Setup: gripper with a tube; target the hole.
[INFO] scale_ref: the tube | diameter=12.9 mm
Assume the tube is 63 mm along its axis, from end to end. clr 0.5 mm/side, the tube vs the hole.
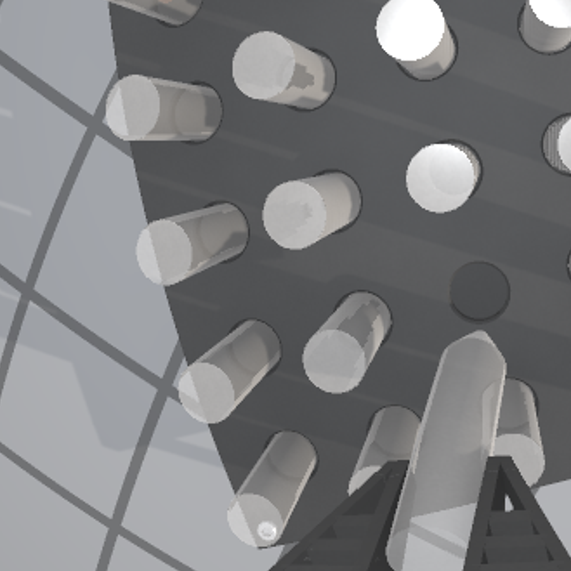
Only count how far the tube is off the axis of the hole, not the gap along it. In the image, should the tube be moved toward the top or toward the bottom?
Top
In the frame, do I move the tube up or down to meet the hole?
up
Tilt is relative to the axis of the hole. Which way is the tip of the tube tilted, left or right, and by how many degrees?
Right, 7 degrees
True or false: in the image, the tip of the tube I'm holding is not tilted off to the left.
True
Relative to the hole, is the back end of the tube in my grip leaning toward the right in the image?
No
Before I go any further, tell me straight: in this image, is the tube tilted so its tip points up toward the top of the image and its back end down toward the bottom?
Yes
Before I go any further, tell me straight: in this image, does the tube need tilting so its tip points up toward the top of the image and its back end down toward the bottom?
No
